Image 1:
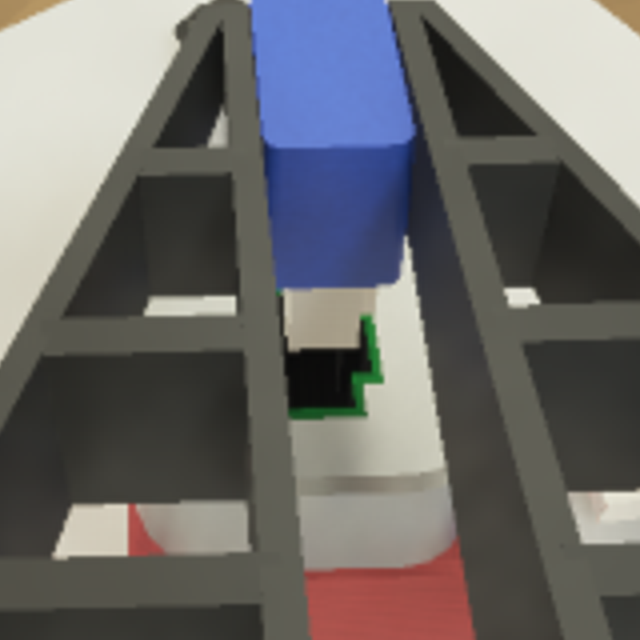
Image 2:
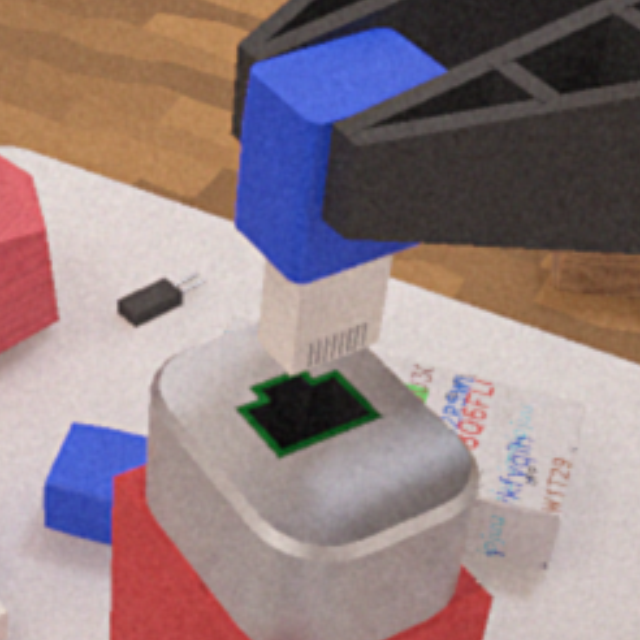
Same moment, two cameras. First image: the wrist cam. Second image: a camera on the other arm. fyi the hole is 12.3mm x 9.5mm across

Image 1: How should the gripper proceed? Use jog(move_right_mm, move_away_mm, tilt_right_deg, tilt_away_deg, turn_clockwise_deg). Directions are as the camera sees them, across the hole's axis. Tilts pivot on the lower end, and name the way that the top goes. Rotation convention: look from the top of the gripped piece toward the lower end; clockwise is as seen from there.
jog(0.0, 0.0, 0, 0, 0)
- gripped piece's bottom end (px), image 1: (315, 292)
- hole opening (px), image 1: (313, 348)
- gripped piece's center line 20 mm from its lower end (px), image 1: (321, 167)
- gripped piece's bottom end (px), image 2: (317, 342)
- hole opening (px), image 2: (308, 412)
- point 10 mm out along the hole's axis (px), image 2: (317, 346)
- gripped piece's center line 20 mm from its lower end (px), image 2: (336, 195)
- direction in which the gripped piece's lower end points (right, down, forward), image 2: [-0.02, 0.77, 0.64]
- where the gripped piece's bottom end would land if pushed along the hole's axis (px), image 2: (308, 412)
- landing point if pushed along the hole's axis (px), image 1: (313, 348)
